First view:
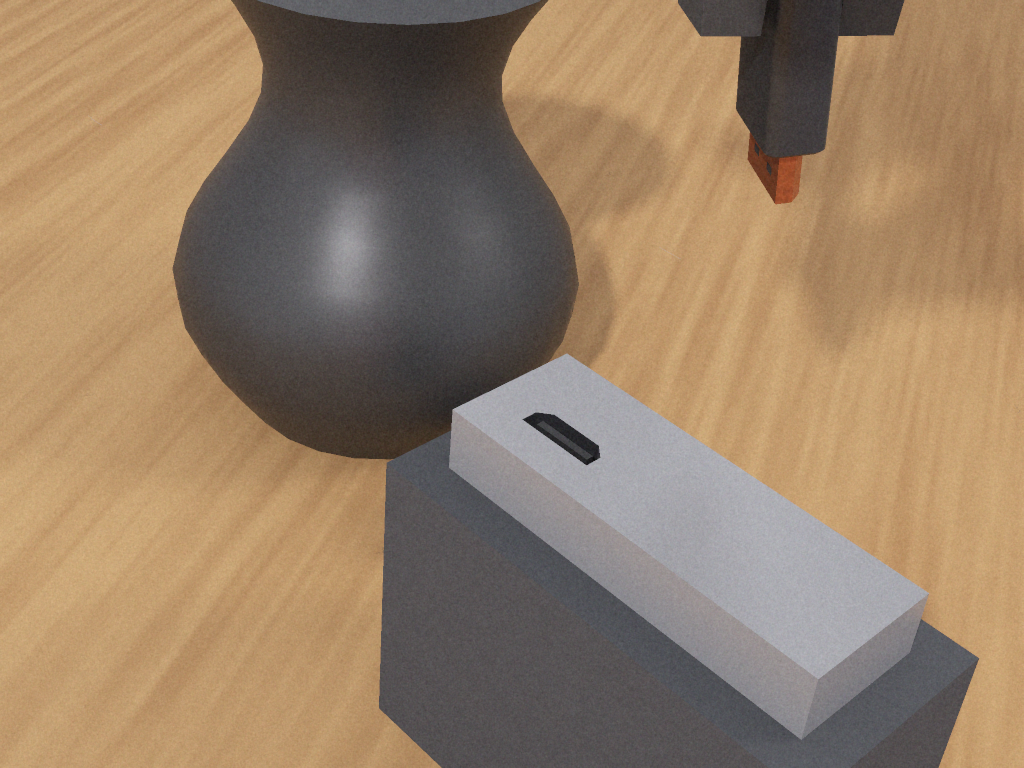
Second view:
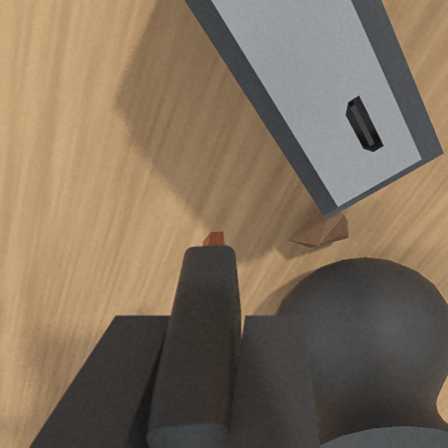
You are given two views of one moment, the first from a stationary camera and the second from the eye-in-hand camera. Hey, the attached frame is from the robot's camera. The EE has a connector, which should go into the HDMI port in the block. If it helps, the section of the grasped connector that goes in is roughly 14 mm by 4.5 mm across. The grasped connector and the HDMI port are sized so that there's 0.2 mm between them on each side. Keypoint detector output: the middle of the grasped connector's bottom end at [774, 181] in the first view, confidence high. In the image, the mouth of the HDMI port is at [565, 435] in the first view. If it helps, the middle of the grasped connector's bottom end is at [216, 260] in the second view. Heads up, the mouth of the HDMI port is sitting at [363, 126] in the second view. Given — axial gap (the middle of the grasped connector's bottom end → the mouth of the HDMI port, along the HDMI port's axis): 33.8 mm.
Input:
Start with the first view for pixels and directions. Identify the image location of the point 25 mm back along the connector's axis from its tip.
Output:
[788, 33]

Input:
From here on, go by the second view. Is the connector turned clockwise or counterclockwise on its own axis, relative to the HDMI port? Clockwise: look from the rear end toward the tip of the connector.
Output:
Clockwise

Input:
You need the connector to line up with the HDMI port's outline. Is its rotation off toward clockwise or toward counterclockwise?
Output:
It's off toward clockwise.

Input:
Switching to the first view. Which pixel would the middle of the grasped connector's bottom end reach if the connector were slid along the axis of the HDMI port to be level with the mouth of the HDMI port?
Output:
[739, 355]

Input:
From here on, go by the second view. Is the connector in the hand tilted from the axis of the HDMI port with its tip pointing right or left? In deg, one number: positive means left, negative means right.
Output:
6

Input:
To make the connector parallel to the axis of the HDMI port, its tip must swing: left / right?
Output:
Right

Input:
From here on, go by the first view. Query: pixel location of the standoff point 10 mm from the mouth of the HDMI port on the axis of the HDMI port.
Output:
[571, 384]

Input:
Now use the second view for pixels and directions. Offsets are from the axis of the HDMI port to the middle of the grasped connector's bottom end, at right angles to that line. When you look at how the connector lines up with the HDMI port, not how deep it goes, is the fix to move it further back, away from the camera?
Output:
No

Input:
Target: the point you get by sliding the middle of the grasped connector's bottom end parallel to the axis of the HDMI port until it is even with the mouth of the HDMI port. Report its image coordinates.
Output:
[234, 197]

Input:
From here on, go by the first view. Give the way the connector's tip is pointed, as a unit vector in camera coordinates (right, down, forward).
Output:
[0.03, 0.79, 0.62]

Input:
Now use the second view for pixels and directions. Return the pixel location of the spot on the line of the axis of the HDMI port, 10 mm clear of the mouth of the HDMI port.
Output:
[368, 138]

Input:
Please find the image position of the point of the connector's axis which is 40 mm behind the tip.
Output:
[202, 405]

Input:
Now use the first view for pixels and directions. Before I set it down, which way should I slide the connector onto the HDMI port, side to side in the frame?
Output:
Left

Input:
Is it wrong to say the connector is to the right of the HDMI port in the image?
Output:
No
